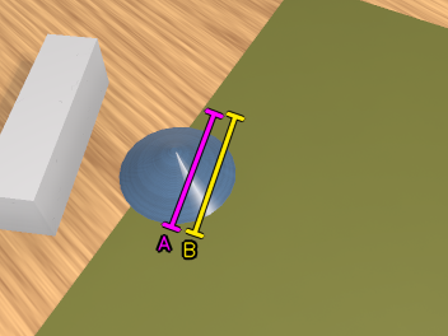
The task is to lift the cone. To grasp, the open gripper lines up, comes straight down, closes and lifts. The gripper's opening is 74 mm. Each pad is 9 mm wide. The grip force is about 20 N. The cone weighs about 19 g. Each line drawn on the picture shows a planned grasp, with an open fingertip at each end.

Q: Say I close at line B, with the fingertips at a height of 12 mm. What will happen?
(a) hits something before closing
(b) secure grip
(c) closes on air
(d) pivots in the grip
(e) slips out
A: c
